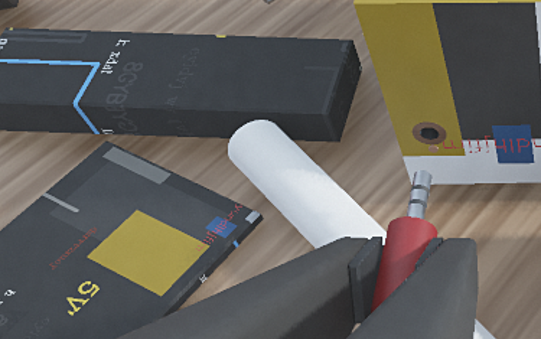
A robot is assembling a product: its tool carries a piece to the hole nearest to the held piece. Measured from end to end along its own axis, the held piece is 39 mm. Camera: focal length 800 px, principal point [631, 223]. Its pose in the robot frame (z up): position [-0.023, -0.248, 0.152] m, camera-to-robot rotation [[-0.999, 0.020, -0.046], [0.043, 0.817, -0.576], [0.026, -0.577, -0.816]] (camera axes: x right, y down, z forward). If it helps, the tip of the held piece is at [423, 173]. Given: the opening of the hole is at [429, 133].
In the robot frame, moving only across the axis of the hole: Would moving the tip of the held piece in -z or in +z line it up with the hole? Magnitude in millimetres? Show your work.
Move right ≈ 0.1 mm, along [-0.97, 0.00, -0.26]
Move away from the camera ≈ 0.5 mm, along [0.26, 0.00, -0.97]
z: 0.1 × -0.26 + 0.5 × -0.97 = -0.5 mm
So: -z, 0.5 mm
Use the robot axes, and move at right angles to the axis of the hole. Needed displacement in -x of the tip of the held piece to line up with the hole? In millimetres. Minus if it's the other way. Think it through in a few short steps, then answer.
Move right ≈ 0.1 mm, along [-0.97, 0.00, -0.26]
Move away from the camera ≈ 0.5 mm, along [0.26, 0.00, -0.97]
x: 0.1 × -0.97 + 0.5 × 0.26 = 0.0 mm
So: 0.0
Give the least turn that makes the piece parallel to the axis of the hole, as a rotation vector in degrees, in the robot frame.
[0, 0, 2]
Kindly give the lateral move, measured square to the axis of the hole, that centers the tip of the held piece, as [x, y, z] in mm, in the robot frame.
[0.0, 0.0, -0.5]
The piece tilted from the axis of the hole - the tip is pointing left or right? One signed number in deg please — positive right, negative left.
+2
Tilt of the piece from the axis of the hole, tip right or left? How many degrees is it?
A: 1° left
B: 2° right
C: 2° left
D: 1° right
B
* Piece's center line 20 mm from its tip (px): [408, 257]
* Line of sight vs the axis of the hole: 49°
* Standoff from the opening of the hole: 11.3 mm
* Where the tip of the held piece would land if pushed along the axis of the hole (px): [429, 131]
